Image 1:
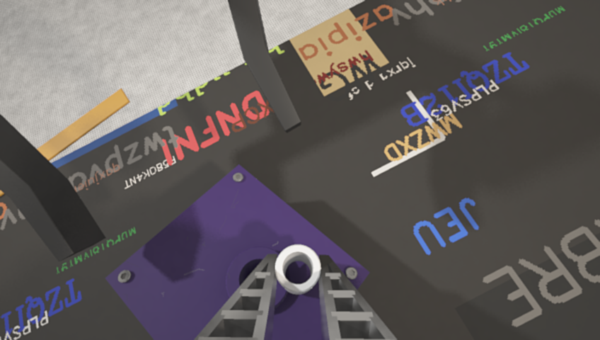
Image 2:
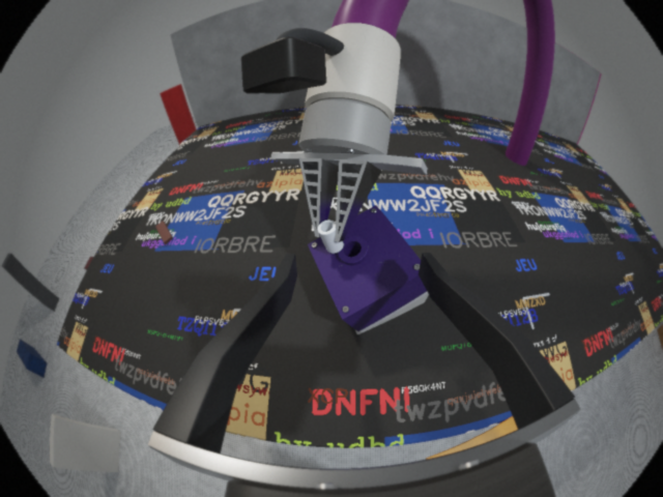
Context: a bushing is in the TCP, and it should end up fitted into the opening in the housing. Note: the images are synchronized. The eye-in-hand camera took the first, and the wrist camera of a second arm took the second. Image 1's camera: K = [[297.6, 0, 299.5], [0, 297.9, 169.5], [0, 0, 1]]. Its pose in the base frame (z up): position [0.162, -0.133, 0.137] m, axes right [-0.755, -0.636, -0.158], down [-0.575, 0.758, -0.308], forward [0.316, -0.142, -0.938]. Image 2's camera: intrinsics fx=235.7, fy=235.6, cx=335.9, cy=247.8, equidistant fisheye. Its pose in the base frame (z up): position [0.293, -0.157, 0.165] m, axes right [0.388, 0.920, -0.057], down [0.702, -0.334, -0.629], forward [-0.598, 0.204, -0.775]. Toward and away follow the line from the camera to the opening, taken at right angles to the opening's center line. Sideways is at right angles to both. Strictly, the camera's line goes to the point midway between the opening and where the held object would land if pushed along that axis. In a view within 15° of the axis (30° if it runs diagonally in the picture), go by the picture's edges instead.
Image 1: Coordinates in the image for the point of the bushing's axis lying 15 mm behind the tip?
(297, 270)

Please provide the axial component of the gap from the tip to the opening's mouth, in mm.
1

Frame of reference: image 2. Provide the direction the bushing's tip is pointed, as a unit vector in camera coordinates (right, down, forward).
[0.25, 0.60, 0.76]

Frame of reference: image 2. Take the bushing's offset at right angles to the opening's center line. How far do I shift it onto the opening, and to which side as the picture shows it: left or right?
11 mm to the right

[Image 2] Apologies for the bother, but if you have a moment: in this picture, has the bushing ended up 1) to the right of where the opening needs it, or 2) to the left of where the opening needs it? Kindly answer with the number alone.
2

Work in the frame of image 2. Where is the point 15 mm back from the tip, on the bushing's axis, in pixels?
(329, 234)

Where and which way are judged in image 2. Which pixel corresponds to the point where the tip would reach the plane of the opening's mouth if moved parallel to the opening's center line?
(335, 246)

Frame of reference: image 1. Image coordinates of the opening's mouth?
(258, 277)

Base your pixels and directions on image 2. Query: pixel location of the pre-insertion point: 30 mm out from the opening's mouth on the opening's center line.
(340, 227)

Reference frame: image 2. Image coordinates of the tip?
(334, 245)

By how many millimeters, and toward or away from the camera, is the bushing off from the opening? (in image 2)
11 mm away from the camera.

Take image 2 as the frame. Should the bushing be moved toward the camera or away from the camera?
toward the camera

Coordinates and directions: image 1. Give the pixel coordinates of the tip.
(297, 274)

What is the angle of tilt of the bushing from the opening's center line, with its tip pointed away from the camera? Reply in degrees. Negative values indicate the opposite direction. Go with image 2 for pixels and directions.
-3

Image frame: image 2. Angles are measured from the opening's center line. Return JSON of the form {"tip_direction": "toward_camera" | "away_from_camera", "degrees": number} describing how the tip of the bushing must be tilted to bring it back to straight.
{"tip_direction": "away_from_camera", "degrees": 3}

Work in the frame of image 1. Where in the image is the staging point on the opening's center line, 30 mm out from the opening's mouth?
(249, 257)

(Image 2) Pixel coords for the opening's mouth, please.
(352, 248)

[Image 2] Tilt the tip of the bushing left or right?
Right

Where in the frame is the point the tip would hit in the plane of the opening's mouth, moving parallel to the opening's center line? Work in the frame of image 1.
(297, 274)
